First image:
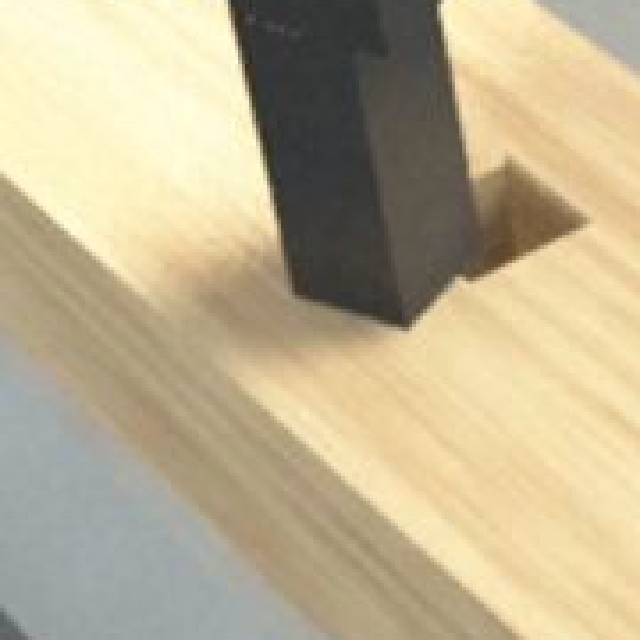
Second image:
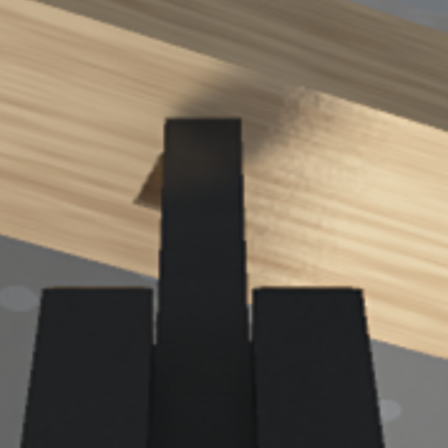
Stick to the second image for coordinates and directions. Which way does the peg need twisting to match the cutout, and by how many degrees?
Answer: Clockwise, 22.2°
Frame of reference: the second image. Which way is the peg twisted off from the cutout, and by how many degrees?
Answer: Counterclockwise, 22.2°
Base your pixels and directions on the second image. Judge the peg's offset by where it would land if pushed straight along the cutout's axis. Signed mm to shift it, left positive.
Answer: 1.9 mm
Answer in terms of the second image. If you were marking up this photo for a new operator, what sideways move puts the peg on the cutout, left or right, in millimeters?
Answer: Left, 1.9 mm
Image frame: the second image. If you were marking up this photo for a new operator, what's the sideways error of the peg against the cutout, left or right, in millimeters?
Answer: Right, 1.9 mm
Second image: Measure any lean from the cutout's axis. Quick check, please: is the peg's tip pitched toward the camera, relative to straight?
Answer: No
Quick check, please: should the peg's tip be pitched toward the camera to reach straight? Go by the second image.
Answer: Yes
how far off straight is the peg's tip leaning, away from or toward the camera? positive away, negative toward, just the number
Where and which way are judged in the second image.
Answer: +2.1°
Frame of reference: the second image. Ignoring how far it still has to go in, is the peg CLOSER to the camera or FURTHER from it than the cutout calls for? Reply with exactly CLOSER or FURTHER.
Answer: CLOSER
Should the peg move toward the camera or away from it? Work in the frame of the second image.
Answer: away
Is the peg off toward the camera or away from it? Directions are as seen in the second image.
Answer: toward
